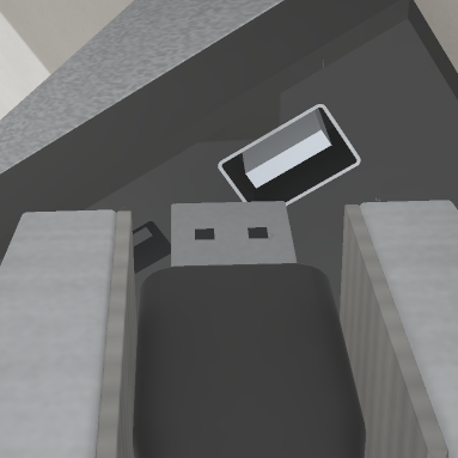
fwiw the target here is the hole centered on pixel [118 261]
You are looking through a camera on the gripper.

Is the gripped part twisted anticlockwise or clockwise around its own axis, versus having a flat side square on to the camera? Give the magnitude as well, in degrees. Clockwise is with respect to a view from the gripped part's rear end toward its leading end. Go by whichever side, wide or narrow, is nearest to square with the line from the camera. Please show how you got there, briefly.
Across its leading end, its midline runs from (171, 220) to (284, 217)
Square to the camera, that would run from (171, 223) to (284, 213)
So it's rolled about 4° clockwise
=> clockwise, 4°
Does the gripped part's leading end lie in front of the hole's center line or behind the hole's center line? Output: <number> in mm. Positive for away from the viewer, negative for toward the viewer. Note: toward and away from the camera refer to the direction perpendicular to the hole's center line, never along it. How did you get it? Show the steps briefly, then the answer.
Leading end at (228, 218), hole at (118, 261)
Gap along the axis ≈ 3.3 mm
Pushed straight in, it lands at (226, 202)
Its miss has a component of 57.6 px toward the viewer
Scale that way ≈ 7.78 px/mm
Offset = 57.6 / 7.78 = 7.4 mm
=> -7.4
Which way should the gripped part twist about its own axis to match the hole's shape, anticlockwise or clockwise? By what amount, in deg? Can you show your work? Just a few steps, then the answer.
Across its leading end, its midline runs from (171, 220) to (284, 217)
Matched to the hole, that would run from (180, 245) to (276, 192)
So it's rolled about 32° clockwise
=> anticlockwise, 32°
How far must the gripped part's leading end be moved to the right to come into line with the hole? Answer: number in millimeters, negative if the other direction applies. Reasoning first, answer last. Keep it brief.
Leading end at (228, 218), hole at (118, 261)
Gap along the axis ≈ 3.3 mm
Pushed straight in, it lands at (226, 202)
Its miss has a component of 108.8 px to the right
Scale that way ≈ 9.07 px/mm
Offset = 108.8 / 9.07 = 12.0 mm
=> -12.0
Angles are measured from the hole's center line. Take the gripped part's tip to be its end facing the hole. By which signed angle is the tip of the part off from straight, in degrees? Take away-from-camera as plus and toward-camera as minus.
-3°
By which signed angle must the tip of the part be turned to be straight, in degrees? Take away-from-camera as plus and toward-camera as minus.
+3°
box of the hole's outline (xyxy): [60, 219, 175, 302]
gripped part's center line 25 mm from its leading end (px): (245, 399)
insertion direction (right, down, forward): [-0.02, -0.35, 0.94]
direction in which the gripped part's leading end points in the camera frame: [-0.01, -0.39, 0.92]
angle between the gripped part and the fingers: 3°
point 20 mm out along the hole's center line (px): (107, 390)
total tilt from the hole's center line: 3°
